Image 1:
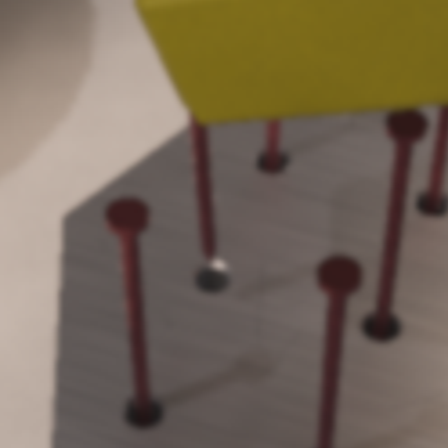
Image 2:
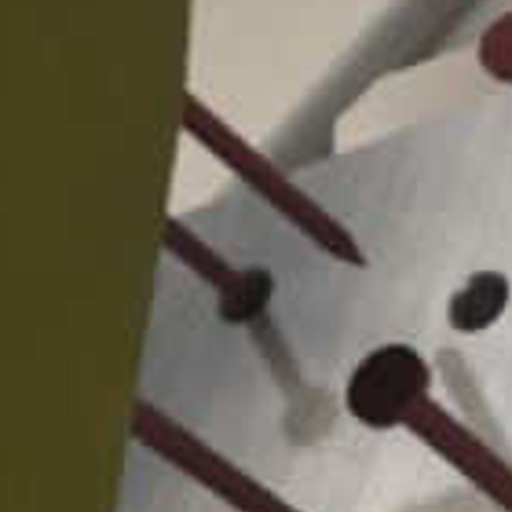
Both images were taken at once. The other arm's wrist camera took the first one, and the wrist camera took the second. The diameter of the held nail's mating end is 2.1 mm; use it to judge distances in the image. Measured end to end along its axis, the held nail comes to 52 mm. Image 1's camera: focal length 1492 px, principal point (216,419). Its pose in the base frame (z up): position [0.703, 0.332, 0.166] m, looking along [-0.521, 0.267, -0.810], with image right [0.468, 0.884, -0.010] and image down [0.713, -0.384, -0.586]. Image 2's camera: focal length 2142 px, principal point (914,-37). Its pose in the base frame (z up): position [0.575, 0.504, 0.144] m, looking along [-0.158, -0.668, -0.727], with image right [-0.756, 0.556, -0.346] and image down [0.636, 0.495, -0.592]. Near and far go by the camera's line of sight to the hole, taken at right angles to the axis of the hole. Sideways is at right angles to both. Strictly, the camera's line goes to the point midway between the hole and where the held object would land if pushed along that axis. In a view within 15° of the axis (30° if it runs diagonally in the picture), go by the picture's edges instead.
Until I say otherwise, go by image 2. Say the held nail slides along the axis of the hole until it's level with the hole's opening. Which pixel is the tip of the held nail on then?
(422,318)

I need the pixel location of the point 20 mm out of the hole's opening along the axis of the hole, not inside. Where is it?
(336,163)

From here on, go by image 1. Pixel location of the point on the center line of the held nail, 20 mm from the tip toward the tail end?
(200,149)

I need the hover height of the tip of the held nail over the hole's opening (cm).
0.8 cm

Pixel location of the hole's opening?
(212,277)

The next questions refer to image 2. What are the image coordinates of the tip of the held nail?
(365,266)

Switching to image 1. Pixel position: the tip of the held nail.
(210,263)

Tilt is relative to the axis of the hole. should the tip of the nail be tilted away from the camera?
no

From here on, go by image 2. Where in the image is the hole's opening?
(478,301)

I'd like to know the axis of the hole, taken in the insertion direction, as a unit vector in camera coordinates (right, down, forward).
[0.35, 0.59, 0.73]

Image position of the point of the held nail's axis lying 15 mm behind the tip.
(240,157)

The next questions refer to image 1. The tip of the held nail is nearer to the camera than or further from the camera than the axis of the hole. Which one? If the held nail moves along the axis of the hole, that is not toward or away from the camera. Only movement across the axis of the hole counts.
nearer

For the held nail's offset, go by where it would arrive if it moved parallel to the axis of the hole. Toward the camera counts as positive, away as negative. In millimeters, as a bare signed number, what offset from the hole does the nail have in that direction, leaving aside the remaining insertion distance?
5

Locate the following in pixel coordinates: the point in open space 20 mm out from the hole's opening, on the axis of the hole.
(210,164)

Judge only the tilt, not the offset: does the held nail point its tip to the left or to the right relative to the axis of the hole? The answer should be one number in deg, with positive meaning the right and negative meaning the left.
2

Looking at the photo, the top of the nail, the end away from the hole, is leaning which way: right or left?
left

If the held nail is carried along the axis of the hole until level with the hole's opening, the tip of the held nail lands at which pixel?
(211,306)
